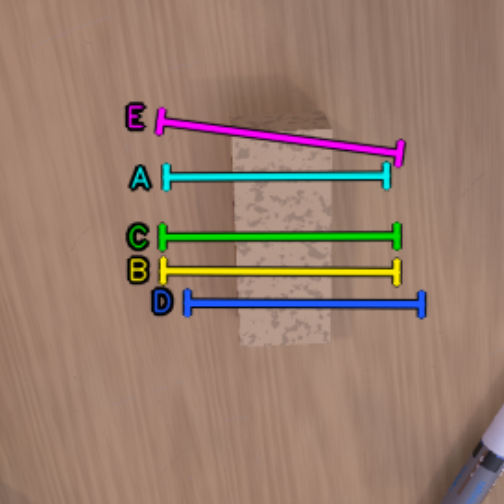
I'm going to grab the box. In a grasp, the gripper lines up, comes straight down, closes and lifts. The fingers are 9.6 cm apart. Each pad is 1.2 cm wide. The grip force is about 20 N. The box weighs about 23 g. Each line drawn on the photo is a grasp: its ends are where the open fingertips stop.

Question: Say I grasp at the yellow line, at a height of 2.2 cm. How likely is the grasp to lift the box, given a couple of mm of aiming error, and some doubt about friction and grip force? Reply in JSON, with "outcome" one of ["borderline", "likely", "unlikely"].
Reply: {"outcome": "likely"}
